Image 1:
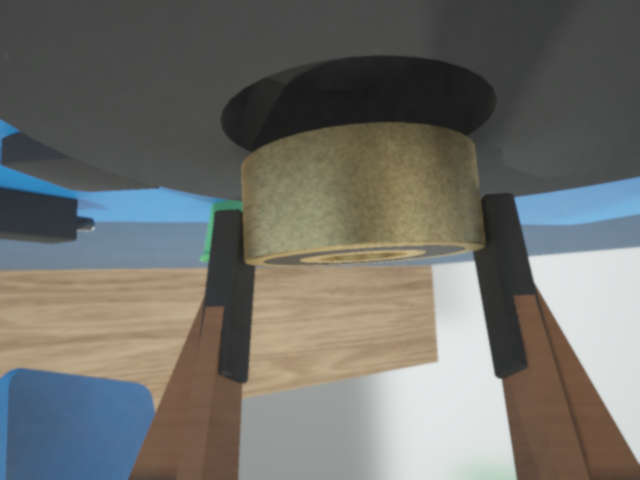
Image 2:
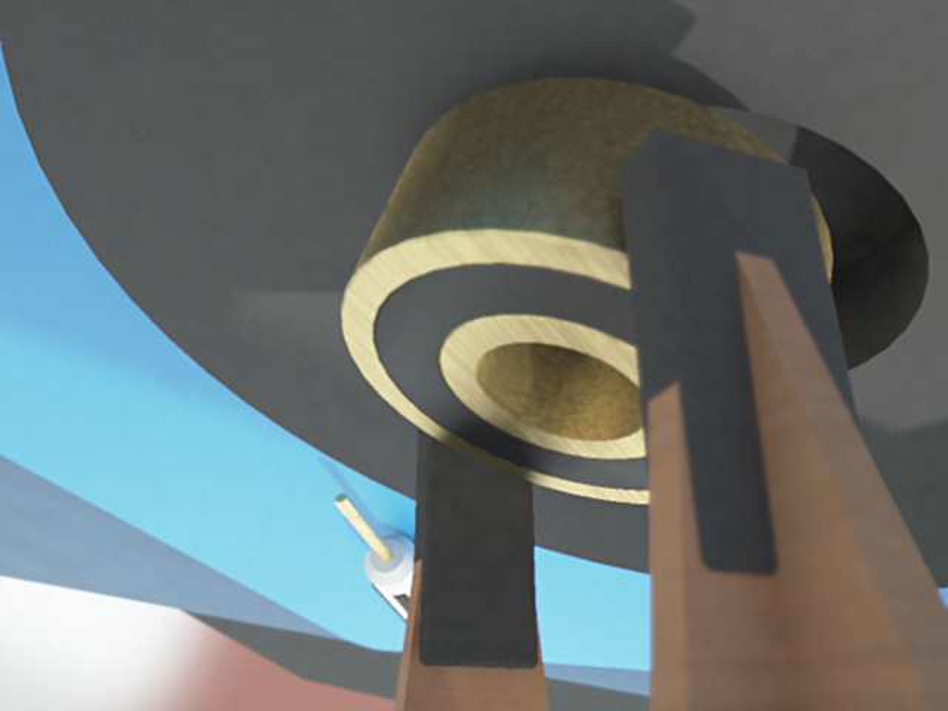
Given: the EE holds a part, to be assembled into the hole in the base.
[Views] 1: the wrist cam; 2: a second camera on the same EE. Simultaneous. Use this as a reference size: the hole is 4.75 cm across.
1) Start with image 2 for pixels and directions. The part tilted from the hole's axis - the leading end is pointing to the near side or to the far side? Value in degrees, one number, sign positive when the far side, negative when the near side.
-1.3
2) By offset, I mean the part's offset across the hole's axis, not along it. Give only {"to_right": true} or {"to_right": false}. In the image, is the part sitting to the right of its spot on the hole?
{"to_right": false}
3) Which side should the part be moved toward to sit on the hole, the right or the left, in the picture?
right
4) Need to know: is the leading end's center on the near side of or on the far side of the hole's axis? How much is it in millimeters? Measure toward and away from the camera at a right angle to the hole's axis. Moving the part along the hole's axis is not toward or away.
Near side, 4.6 mm
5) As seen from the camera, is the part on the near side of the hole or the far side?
near
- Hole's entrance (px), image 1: [355, 127]
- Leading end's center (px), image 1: [355, 167]
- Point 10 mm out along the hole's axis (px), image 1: [357, 181]
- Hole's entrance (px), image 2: [696, 274]
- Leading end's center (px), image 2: [603, 254]
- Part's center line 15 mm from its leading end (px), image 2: [569, 365]
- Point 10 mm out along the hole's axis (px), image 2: [680, 342]
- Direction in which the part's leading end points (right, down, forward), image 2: [0.30, -0.82, 0.49]
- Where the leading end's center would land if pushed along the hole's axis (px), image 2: [612, 226]
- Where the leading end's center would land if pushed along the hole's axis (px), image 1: [354, 147]
